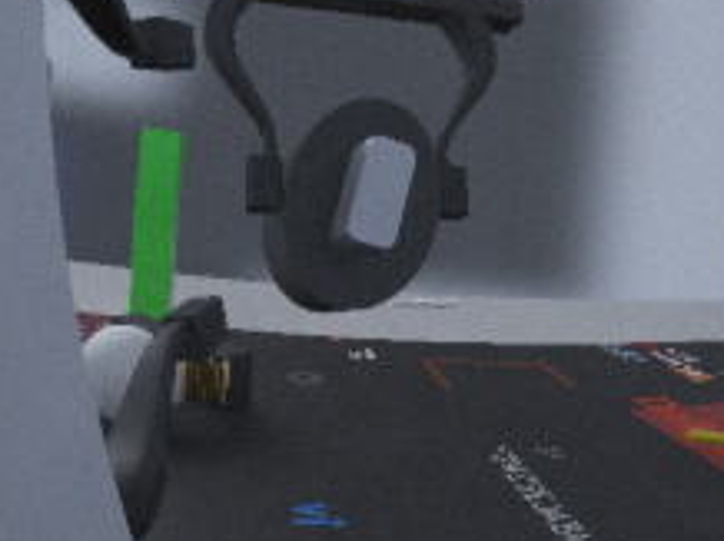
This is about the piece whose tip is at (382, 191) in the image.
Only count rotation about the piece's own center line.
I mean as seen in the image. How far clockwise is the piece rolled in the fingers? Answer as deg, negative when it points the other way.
17
